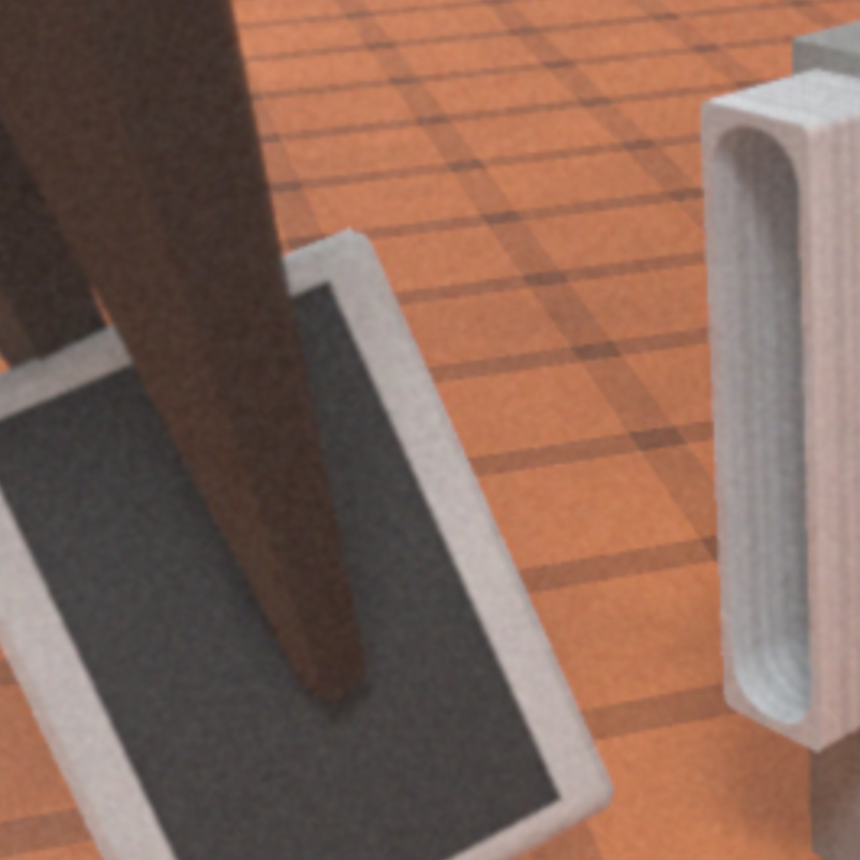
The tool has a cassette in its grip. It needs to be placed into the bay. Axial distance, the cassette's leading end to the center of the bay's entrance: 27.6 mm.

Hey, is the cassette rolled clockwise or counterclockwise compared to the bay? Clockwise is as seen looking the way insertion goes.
Counterclockwise
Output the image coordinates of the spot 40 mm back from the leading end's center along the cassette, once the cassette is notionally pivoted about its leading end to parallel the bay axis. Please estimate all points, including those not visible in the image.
(88, 685)
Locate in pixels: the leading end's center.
(487, 519)
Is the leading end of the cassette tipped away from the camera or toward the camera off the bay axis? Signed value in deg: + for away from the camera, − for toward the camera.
-19
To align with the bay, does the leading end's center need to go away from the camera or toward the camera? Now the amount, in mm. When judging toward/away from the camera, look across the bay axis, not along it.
Toward, 7.5 mm
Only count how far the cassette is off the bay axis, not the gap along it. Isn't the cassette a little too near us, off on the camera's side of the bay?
No
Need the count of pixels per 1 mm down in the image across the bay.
10.3
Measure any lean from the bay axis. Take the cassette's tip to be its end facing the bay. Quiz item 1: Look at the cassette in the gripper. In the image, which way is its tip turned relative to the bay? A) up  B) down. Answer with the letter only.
A
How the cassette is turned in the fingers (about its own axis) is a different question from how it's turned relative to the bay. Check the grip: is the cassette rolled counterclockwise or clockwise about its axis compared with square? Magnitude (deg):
Counterclockwise, 29°
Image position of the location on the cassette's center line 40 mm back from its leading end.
(68, 720)
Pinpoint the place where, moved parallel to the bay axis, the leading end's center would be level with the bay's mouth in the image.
(707, 427)
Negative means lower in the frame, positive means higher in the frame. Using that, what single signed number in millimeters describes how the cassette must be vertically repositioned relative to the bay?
-3.2 mm
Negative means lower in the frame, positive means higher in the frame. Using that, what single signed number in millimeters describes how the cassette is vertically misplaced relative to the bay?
+3.2 mm
